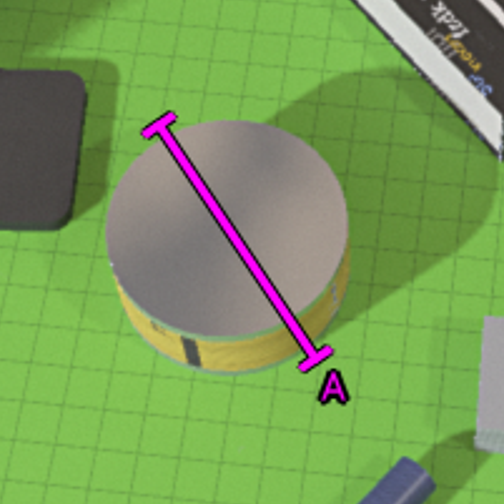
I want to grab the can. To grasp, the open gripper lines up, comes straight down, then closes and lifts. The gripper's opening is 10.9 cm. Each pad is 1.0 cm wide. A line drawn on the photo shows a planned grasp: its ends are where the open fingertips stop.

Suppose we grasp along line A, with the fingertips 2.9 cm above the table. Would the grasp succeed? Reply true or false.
true
